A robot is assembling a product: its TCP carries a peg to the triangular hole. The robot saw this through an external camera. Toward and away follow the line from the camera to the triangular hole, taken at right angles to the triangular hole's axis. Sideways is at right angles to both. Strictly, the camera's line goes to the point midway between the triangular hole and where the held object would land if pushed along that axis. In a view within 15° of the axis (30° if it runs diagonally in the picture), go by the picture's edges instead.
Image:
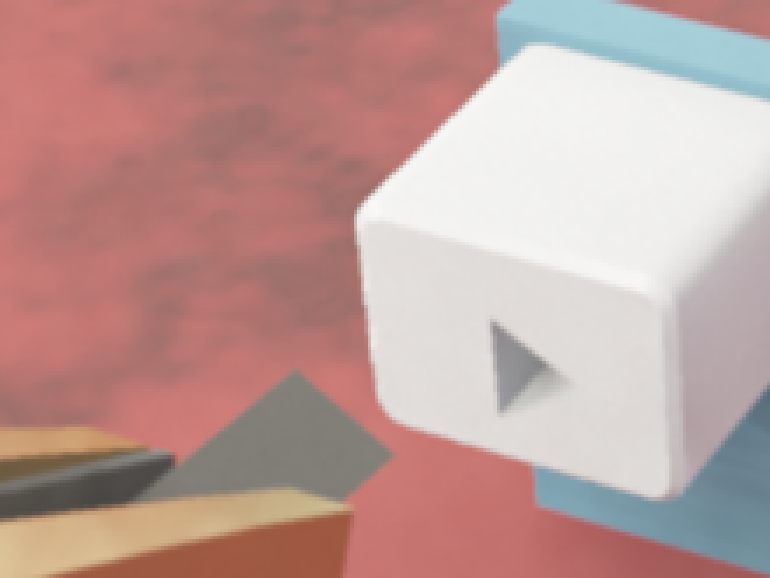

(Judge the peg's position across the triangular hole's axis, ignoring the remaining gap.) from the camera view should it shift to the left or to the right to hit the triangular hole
to the right

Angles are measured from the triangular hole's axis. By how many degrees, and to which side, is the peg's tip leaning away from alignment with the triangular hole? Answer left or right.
4 degrees, right

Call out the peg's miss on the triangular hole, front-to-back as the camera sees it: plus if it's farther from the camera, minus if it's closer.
-6.3 mm

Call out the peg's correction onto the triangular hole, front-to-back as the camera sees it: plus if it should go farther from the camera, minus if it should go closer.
+6.3 mm

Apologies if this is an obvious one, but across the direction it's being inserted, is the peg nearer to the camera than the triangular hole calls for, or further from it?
nearer
